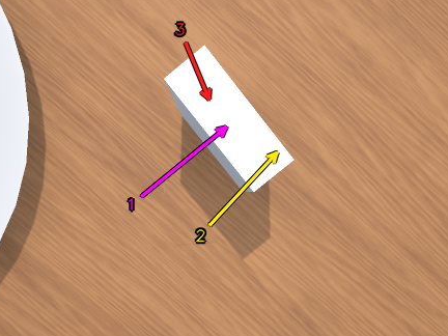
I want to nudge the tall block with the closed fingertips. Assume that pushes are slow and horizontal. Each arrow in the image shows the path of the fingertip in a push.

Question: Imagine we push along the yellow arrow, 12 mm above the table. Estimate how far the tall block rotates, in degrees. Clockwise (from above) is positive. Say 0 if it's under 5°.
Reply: -43
